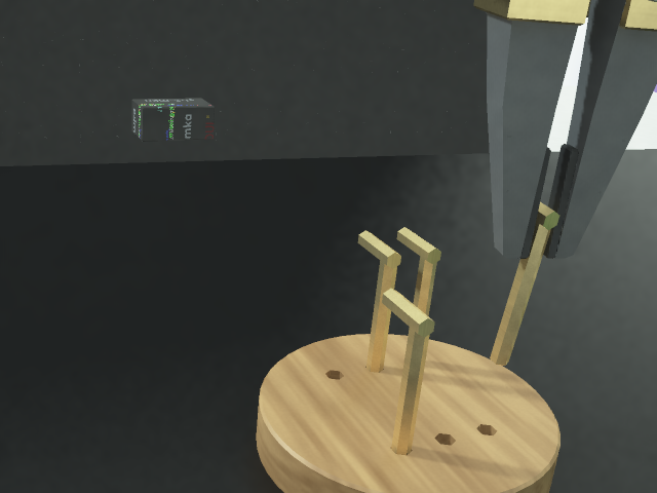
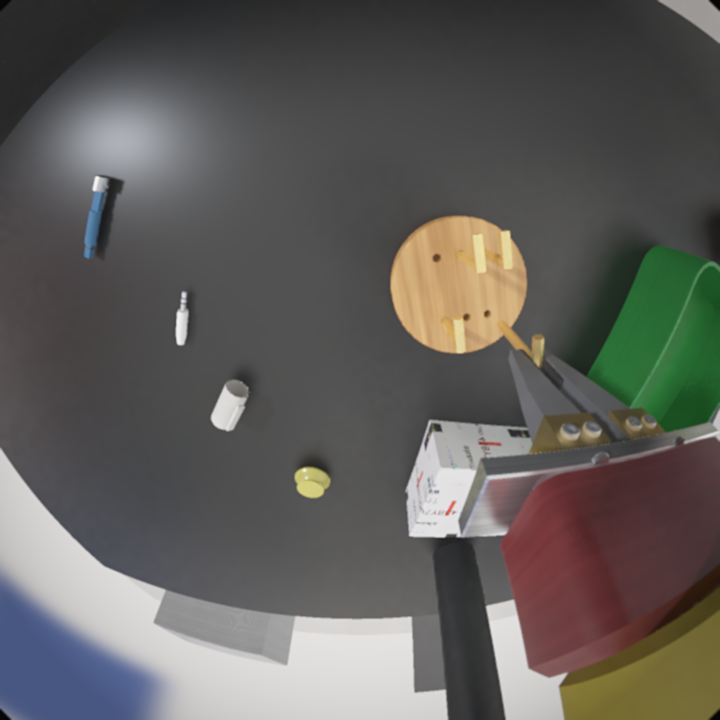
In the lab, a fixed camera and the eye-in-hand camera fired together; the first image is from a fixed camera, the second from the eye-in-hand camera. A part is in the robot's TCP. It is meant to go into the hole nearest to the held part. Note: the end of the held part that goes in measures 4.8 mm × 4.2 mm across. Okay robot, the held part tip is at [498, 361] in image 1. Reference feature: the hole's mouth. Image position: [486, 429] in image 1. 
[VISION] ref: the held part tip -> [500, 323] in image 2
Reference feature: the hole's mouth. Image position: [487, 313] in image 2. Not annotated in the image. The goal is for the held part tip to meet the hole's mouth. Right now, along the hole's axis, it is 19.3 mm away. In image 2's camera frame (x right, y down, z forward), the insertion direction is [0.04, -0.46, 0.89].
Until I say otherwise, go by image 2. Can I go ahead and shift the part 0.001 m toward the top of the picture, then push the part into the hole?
No. That move goes the wrong way. Tilt the part's tail end 3° left and 5° toward the top of the picture, pivoting on its tip. Shift the part 0.001 m toward the bottom of the picture. Then guide it straight in.

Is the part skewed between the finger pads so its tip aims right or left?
Left
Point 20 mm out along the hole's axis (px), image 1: [500, 361]
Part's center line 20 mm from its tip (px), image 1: [520, 291]
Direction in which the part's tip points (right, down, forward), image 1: [-0.17, 0.89, 0.43]
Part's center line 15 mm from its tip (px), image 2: [512, 337]
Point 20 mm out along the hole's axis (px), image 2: [499, 326]
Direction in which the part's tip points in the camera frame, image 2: [-0.02, -0.53, 0.85]
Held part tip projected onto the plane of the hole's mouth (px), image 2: [488, 311]
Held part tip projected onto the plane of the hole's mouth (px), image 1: [486, 426]

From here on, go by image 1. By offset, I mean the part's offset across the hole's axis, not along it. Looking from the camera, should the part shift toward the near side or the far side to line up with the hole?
Near side
